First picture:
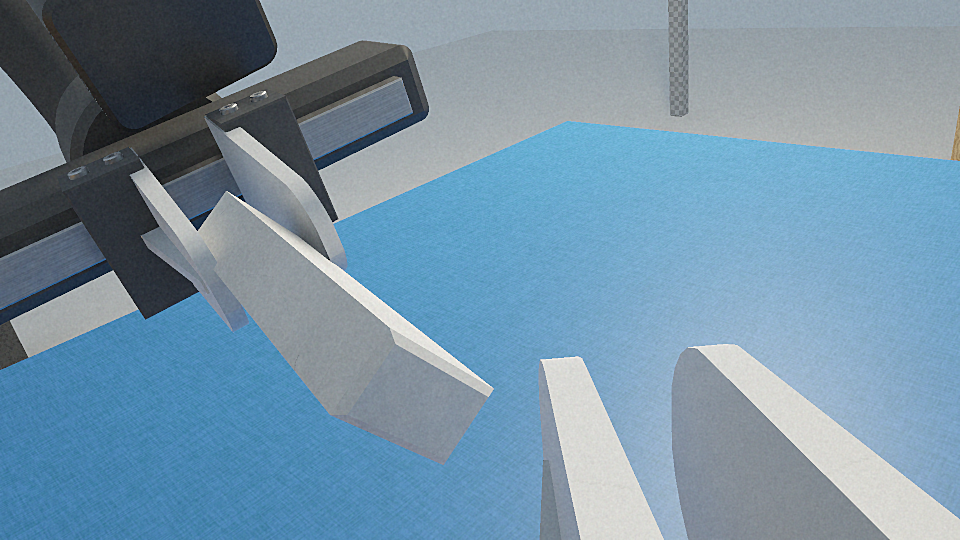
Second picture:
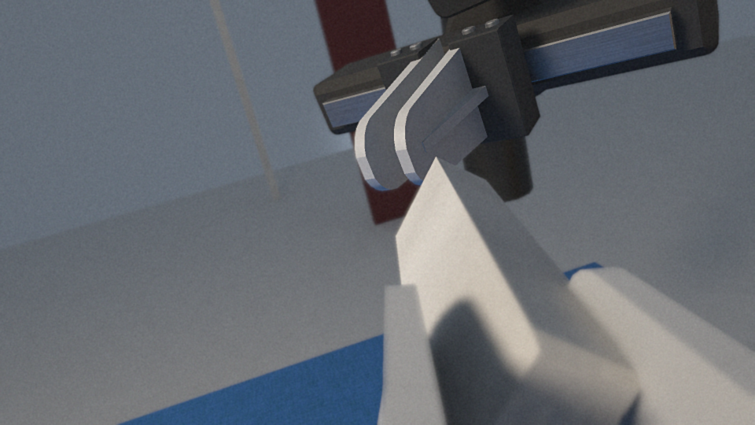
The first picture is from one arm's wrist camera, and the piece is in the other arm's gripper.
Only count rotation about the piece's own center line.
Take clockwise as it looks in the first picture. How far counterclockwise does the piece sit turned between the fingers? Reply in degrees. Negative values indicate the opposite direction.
30.1
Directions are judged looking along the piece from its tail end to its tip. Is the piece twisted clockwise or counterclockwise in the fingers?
Clockwise
